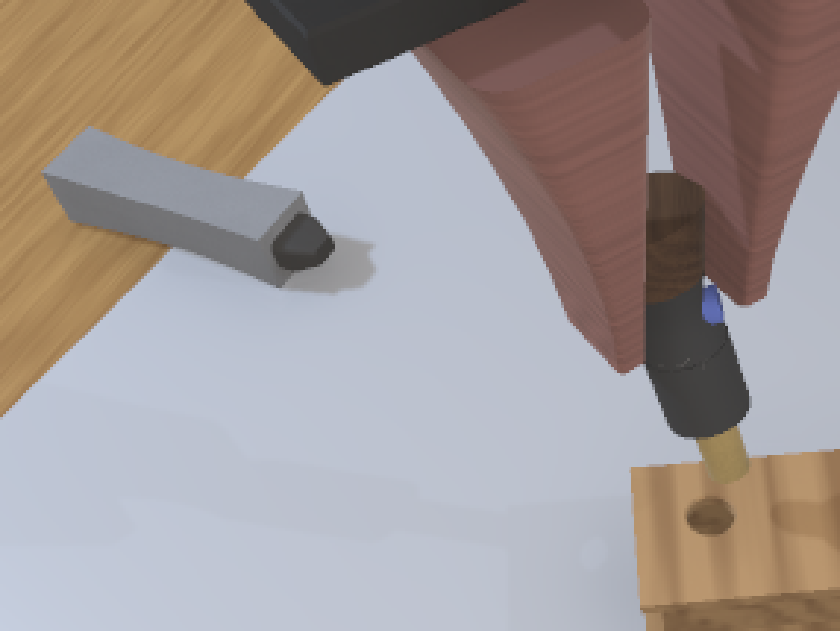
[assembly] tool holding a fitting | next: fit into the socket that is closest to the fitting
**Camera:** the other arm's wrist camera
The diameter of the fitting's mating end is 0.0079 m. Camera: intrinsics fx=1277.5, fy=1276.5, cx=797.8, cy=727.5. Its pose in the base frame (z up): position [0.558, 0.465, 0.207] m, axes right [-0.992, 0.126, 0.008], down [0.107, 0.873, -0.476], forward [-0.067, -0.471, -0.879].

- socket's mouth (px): (711, 515)
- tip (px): (729, 469)
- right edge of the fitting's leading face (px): (750, 464)
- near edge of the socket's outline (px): (712, 534)
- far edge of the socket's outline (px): (709, 496)
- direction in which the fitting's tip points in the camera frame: [0.22, 0.60, 0.77]
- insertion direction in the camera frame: [-0.01, 0.48, 0.88]
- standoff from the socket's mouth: 0.010 m
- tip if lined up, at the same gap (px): (708, 481)
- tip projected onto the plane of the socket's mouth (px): (731, 503)

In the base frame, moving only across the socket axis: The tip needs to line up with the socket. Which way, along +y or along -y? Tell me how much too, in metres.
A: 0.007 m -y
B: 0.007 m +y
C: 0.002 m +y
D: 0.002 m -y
C

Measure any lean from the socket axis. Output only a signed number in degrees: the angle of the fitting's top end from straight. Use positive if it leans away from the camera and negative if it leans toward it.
11

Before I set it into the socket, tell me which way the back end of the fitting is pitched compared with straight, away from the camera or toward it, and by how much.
Away from the camera by 11°

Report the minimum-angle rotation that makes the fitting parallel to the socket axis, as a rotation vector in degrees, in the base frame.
[-11, -12, 0]

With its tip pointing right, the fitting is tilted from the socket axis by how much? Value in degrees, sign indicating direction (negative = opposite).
13

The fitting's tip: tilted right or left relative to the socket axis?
right

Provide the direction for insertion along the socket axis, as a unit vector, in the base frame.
[0.00, 0.00, -1.00]

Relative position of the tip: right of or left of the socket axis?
right

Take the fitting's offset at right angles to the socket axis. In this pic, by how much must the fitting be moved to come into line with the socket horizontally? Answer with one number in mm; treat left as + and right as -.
+4 mm

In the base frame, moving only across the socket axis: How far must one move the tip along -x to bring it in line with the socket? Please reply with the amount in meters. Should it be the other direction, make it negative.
-0.004
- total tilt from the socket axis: 16°
